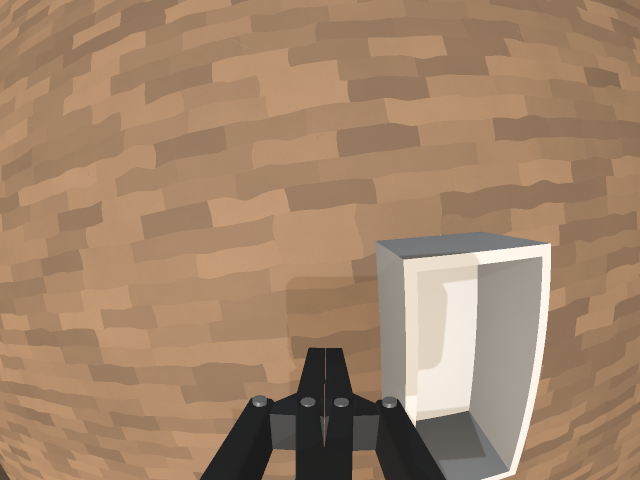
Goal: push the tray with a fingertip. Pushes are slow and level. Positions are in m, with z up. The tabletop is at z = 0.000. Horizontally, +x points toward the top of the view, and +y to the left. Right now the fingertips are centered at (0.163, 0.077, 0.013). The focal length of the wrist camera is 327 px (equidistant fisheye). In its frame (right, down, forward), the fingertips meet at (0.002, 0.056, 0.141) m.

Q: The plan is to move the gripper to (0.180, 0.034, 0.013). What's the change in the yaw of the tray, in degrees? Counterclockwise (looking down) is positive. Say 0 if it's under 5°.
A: -13

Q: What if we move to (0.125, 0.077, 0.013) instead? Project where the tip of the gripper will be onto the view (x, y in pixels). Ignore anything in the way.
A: (324, 427)
